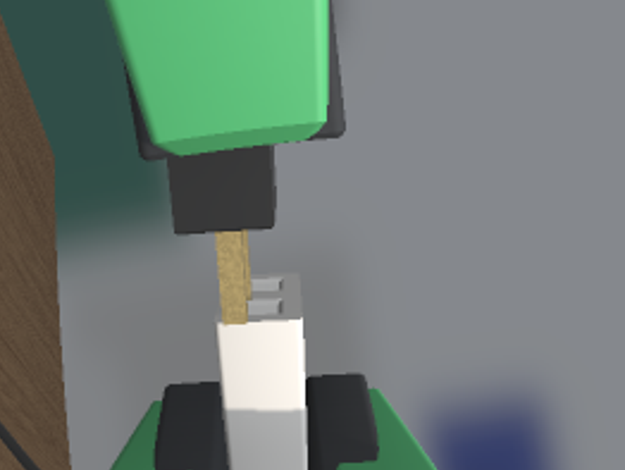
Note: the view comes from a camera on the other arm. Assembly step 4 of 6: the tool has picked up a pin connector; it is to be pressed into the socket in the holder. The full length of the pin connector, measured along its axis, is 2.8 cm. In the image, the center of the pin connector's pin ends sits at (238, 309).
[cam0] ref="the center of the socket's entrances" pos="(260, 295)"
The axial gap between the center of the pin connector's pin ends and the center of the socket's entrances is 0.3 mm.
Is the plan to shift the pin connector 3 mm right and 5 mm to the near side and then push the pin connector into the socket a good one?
Not yet. That move goes the wrong way. Swing the pin connector's tail end 2 degrees to the near side, pivoting on its tip. Shift the pin connector 3 mm right and 5 mm to the far side. Then push it straight in.
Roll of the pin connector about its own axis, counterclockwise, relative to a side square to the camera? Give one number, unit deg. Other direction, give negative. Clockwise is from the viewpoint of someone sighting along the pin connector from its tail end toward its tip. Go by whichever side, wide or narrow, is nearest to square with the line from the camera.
-5
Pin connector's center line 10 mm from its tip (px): (231, 216)
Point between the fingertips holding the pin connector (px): (251, 132)
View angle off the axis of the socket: 72 degrees
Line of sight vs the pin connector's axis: 73 degrees
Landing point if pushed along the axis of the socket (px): (238, 312)
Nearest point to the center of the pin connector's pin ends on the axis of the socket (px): (260, 292)
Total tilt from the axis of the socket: 2 degrees
